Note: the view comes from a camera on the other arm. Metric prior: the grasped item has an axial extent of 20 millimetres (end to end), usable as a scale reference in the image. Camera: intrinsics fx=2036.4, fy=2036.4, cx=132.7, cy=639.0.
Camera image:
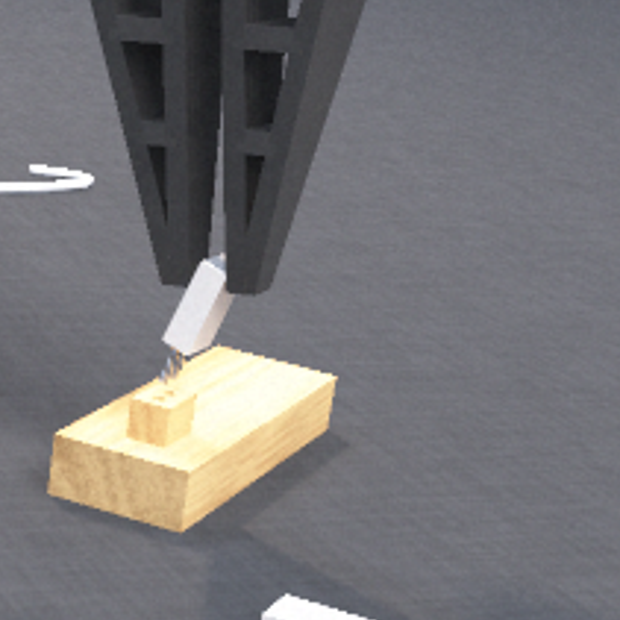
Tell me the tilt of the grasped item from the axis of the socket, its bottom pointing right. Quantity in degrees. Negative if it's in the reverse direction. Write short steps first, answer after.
Bottom at [167, 379]
10 mm back along its center line: [195, 323]
If it were straight, that would be at [176, 315]
The difference has a component of 20.1 px right
At about 6.69 px/mm, that's 20.1 / 6.69 = 3.0 mm
Its tail end leans asin(3.0 / 10) = 17° that way, so its bottom points left
So: -17
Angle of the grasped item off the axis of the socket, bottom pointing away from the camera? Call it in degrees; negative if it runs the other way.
6
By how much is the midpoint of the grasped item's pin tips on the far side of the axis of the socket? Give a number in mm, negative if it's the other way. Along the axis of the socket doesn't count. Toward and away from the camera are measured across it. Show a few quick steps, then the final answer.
Bottom at [167, 379], socket at [164, 395]
Gap along the axis ≈ 1.3 mm
Pushed straight in, it lands at [166, 387]
Its miss has a component of 7.8 px away from the camera
Scale that way ≈ 2.03 px/mm
Offset = 7.8 / 2.03 = 3.8 mm
So: 3.8
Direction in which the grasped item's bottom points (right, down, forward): [-0.41, 0.77, 0.49]
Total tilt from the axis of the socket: 18 degrees
